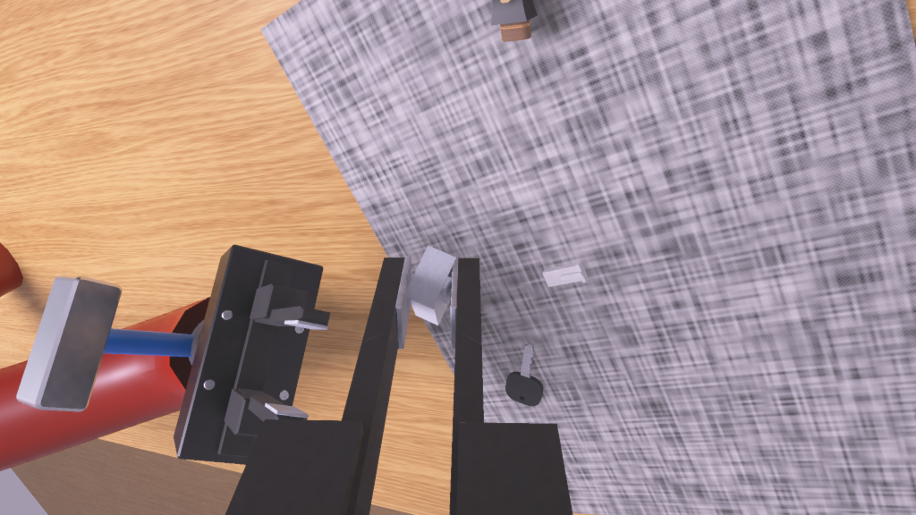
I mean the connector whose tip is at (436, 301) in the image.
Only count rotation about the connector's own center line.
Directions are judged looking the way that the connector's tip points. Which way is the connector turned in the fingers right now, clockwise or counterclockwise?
Clockwise
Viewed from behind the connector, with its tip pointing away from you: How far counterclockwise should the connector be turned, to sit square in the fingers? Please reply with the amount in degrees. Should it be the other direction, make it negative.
24
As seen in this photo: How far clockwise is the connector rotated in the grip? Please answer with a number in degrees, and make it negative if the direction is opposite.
24
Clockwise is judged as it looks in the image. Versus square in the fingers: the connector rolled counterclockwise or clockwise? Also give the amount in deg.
24° clockwise
